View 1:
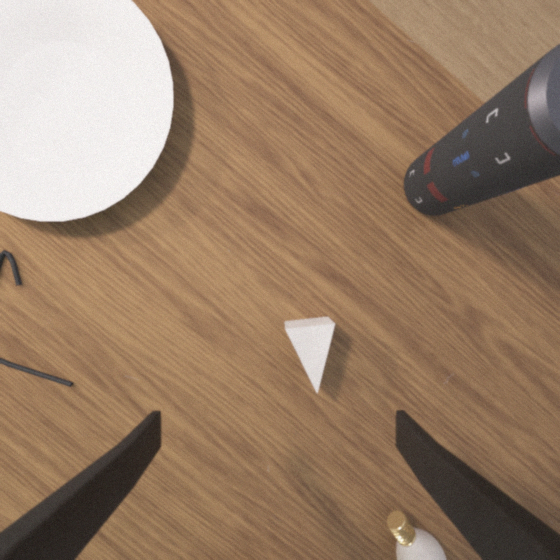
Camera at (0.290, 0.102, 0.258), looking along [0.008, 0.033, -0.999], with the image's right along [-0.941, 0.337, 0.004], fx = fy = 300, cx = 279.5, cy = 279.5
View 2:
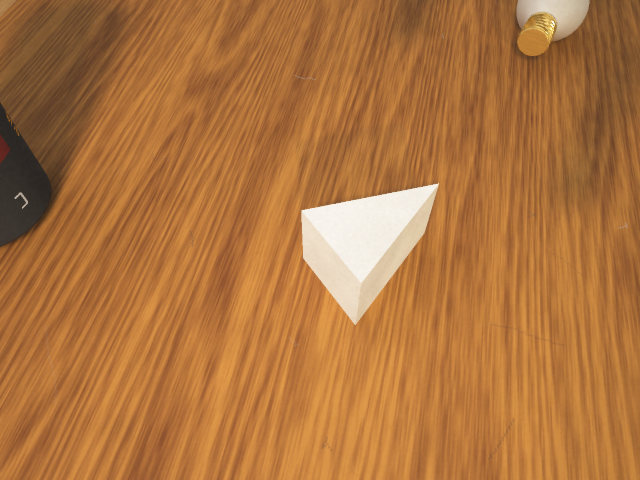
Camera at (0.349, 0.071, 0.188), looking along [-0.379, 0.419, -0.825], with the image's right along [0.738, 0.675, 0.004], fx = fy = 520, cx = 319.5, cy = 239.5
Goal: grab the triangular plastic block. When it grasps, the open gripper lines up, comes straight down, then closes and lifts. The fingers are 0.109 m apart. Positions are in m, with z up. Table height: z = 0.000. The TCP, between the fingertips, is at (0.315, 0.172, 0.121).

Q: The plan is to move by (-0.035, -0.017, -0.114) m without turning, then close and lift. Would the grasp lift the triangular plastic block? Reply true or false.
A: true

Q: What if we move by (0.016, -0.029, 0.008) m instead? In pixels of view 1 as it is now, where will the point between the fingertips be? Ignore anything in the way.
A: (222, 389)

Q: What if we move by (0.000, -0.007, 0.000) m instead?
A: (273, 415)
